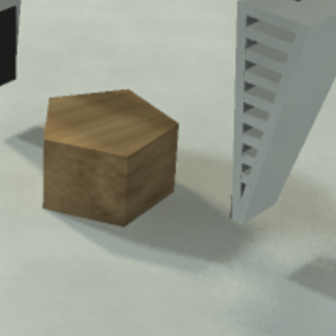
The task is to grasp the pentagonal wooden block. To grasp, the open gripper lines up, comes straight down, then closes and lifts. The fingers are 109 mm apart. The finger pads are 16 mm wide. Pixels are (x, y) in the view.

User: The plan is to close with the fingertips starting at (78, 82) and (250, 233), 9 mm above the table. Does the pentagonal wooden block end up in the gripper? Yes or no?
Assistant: Yes
